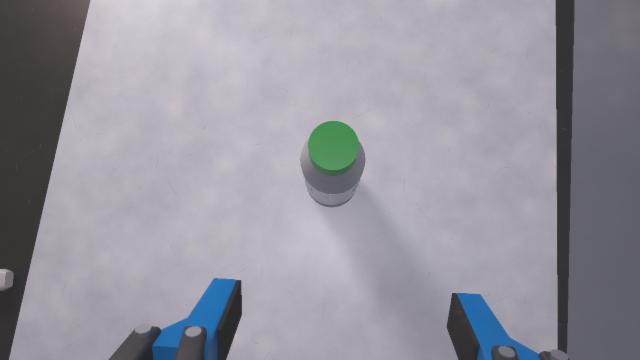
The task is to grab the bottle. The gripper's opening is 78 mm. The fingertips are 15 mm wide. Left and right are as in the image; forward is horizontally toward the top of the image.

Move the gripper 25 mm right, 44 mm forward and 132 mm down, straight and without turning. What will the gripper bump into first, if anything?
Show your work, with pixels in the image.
Path of the gripper's tip: (344, 303) to (371, 221)
Height above the table: 165 mm to 33 mm
Nothing is in the way.
Answer: Nothing

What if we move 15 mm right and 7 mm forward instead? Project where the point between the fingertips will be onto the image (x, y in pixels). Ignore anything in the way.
(383, 285)

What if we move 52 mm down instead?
(340, 294)

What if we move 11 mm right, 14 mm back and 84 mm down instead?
(358, 316)

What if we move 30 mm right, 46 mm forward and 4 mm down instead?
(418, 185)

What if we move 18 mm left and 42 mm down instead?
(303, 295)

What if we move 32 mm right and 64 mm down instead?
(401, 292)

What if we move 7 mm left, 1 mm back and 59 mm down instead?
(327, 295)

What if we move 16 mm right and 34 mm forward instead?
(384, 213)
